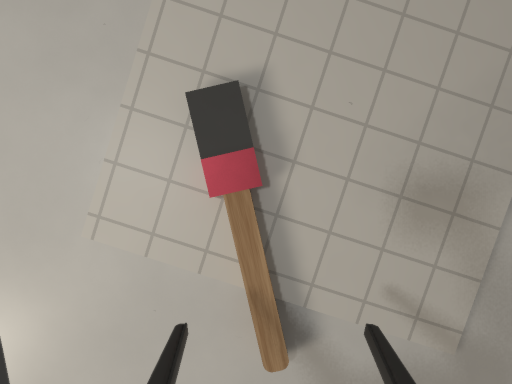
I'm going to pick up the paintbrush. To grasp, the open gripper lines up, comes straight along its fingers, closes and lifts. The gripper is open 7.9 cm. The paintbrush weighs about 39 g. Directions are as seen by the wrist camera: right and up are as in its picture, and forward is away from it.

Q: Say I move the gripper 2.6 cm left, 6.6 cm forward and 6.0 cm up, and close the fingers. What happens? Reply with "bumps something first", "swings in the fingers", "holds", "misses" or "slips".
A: holds

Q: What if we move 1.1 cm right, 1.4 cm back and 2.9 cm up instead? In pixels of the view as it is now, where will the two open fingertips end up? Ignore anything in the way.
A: (207, 271) and (406, 272)

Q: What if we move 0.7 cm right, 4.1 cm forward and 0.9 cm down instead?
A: (216, 309) and (349, 310)

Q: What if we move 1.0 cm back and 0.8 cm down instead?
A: (181, 361) and (374, 361)
